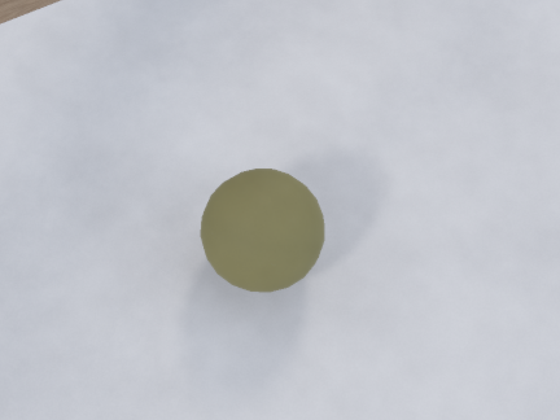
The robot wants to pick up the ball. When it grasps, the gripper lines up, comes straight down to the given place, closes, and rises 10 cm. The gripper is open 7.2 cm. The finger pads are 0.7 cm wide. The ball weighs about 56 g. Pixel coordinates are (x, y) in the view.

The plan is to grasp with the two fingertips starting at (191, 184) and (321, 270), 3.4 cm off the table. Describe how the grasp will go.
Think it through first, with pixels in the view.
Way in: clear.
The fingers overlap it by 2.2 cm from their tips.
Width at the pads: 5.3 cm
Once gripped, the pads press on it about 10° from head-on.
Weight: about 56 g
Center of mass: (262, 230), 0.3 cm horizontally from the middle of where it's gripped
The pads can hold that.
Answer: It's held firmly, and lifts cleanly.
